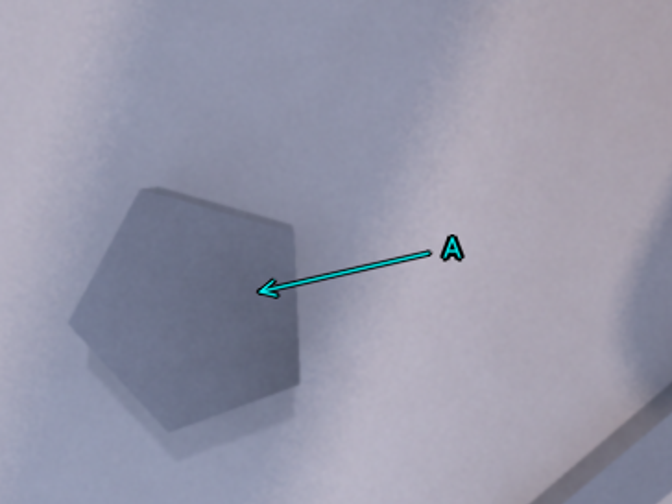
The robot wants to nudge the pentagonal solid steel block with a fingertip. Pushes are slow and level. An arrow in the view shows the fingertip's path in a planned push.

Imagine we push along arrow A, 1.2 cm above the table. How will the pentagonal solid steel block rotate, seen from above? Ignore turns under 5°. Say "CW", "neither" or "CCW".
neither
